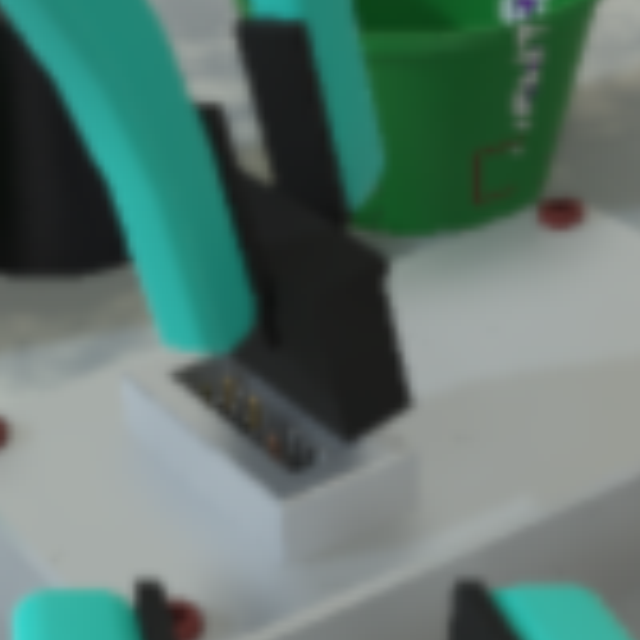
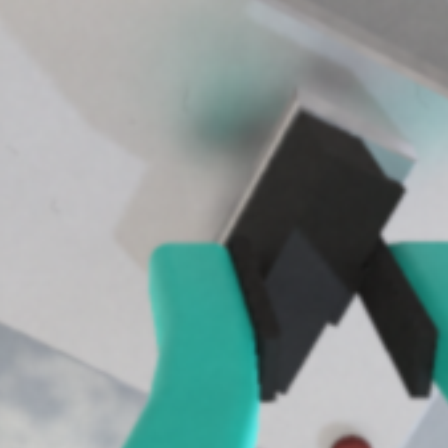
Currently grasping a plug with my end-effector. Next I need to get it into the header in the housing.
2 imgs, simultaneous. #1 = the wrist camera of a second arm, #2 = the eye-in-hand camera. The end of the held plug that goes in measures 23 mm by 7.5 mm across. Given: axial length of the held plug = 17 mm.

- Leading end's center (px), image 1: (312, 379)
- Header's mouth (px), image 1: (261, 407)
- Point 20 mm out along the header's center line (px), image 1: (245, 222)
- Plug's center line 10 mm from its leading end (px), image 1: (290, 294)
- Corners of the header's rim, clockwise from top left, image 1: (166, 373), (234, 347), (364, 444), (291, 474)
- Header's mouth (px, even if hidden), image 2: (292, 247)
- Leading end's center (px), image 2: (280, 213)
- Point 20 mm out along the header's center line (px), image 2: (295, 314)
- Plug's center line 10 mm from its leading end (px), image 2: (295, 251)
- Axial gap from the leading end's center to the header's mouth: 3.6 mm
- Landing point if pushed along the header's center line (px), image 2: (279, 204)
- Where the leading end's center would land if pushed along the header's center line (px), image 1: (315, 411)
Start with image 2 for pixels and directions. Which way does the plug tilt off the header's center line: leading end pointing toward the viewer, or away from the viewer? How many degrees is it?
5.2° toward
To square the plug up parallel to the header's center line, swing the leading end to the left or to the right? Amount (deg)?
9.0° right
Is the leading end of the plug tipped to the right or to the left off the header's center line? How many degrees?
9.0° left
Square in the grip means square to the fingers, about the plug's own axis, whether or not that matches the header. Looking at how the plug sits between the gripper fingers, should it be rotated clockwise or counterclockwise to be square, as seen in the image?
Counterclockwise
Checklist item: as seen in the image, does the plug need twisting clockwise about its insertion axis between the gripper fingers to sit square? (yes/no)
No
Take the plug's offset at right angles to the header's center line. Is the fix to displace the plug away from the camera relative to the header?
Yes
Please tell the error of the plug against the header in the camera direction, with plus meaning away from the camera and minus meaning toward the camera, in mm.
-5.2 mm
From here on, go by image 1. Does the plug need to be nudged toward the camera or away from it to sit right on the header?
Away from it
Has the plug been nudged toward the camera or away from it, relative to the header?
Toward it
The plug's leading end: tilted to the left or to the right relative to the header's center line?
Right
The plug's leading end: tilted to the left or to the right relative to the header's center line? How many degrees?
9.0° right
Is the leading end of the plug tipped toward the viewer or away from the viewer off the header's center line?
Away
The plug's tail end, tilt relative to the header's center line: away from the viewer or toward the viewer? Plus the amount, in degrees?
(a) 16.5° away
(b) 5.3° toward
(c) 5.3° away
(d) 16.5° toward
b
